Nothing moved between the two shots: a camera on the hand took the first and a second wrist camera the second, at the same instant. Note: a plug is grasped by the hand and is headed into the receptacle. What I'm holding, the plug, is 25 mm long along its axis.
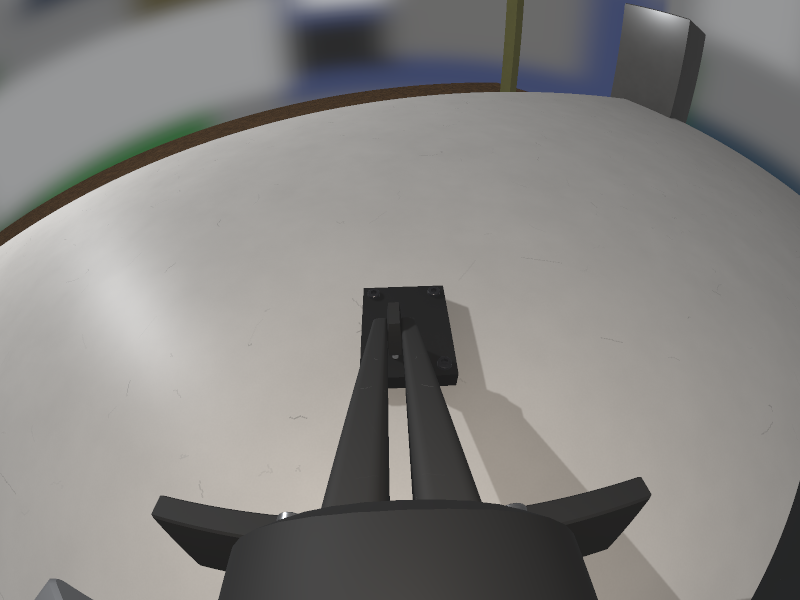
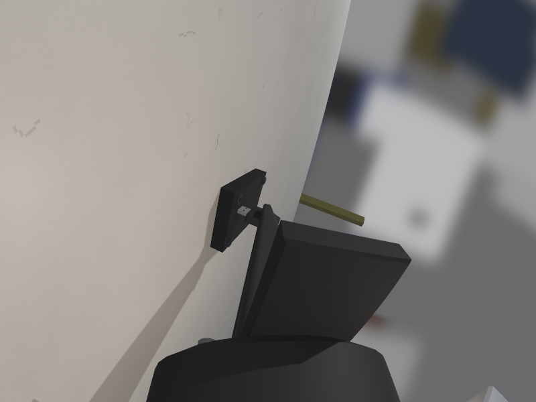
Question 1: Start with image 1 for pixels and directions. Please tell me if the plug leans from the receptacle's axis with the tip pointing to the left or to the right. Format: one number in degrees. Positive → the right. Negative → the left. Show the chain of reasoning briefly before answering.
Tip at [395, 351]
20 mm back along its center line: [394, 321]
If it were straight, that would be at [394, 321]
The difference has a component of 0.0 px to the right
At about 2.53 px/mm, that's 0.0 / 2.53 = 0.0 mm
Its back end leans asin(0.0 / 20) = 0° that way
Final answer: 0
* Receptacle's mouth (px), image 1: [395, 351]
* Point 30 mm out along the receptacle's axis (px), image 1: [393, 304]
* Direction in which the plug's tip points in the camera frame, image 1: [0.01, 0.71, 0.71]
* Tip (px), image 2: [239, 209]
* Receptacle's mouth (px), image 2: [239, 209]
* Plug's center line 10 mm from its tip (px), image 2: [254, 215]
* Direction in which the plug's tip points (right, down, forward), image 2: [-0.92, -0.35, 0.18]
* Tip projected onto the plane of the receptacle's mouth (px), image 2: [239, 209]
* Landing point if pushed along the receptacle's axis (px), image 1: [395, 351]
